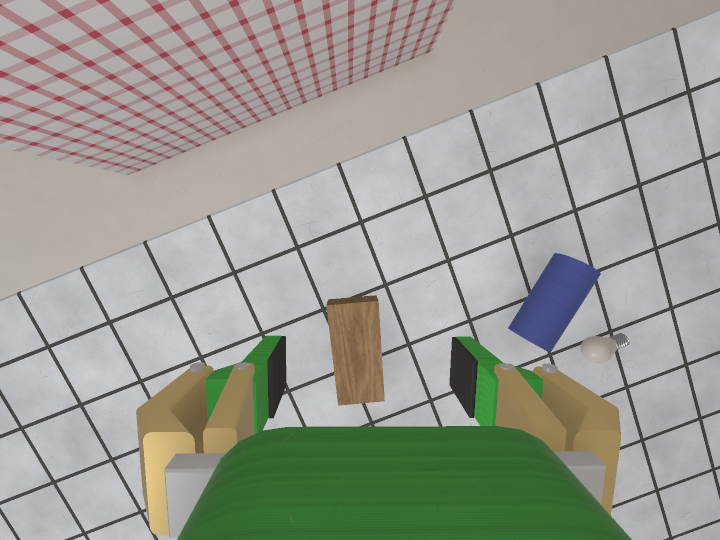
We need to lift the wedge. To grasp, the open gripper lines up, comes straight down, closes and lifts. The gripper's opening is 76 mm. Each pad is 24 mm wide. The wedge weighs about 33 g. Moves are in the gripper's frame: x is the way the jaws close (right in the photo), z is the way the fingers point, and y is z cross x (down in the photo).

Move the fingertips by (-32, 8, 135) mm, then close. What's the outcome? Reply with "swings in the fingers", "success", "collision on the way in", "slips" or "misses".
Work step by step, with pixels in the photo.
Open fingertips: (277, 305) and (366, 306)
Their height above the table: 12 mm
Way in: a finger hits the wedge at (367, 304).
Answer: collision on the way in

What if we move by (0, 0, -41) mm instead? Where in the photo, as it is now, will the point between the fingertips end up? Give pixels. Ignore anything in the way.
(375, 408)

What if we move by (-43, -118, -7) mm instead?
(265, 78)

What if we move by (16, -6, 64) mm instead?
(388, 311)

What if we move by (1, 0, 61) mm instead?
(365, 321)
